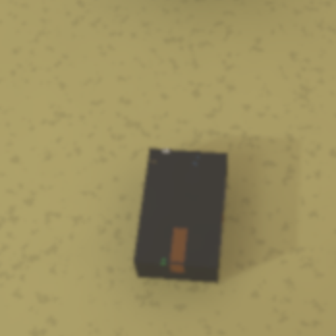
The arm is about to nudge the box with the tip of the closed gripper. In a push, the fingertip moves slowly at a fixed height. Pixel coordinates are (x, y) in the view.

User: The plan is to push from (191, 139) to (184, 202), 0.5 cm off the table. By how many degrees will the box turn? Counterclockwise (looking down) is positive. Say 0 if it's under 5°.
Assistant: 0
